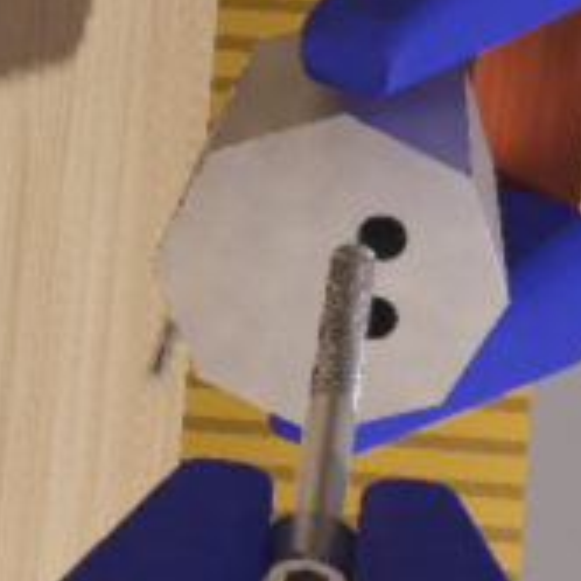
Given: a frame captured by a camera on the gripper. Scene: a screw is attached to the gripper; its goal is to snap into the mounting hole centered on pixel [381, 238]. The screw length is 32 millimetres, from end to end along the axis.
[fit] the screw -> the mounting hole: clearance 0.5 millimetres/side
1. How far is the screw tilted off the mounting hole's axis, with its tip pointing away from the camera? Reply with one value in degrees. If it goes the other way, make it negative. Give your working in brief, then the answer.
Tip at (353, 258)
30 mm back along its center line: (310, 554)
If it were straight, that would be at (328, 456)
The difference has a component of 112.1 px away from the camera
At about 11.92 px/mm, that's 112.1 / 11.92 = 9.4 mm
Its back end leans asin(9.4 / 30) = 18° that way, so its tip points towards the camera
So: -18
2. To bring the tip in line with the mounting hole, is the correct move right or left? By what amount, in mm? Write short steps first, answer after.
Tip at (353, 258), mounting hole at (381, 238)
Gap along the axis ≈ 12.4 mm
Pushed straight in, it lands at (360, 201)
Its miss has a component of 24.9 px left
Scale that way ≈ 10.37 px/mm
Offset = 24.9 / 10.37 = 2.4 mm
So: right, 2.4 mm
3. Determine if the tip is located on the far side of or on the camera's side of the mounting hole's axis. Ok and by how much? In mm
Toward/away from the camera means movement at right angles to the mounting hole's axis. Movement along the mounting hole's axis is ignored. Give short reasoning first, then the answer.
Tip at (353, 258), mounting hole at (381, 238)
Gap along the axis ≈ 12.4 mm
Pushed straight in, it lands at (360, 201)
Its miss has a component of 34.0 px towards the camera
Scale that way ≈ 9.45 px/mm
Offset = 34.0 / 9.45 = 3.6 mm
So: camera's side, 3.6 mm
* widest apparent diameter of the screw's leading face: 46 px
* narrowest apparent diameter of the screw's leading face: 32 px
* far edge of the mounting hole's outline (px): (379, 261)
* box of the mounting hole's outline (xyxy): [355, 214, 407, 261]
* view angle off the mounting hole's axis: 25 deg
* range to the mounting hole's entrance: 12.5 cm
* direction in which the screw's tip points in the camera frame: [0.09, -0.69, 0.72]
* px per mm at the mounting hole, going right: 10.3
